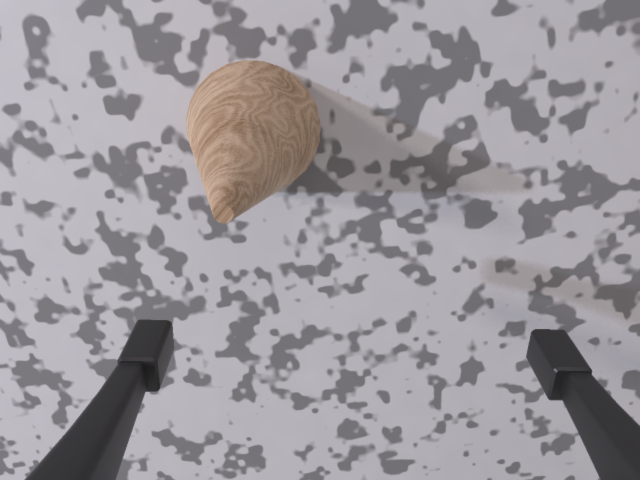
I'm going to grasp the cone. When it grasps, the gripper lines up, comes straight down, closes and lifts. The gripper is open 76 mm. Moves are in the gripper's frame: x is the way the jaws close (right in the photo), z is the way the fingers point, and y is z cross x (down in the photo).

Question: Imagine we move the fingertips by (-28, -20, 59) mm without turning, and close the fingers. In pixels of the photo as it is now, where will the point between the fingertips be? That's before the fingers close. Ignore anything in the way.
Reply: (248, 162)

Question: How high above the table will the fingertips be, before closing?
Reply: 19 mm

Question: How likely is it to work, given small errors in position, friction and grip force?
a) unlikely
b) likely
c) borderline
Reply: b

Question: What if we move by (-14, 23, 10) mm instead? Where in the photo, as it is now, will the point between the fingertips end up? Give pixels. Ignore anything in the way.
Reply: (287, 394)

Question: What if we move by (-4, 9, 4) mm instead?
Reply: (330, 363)
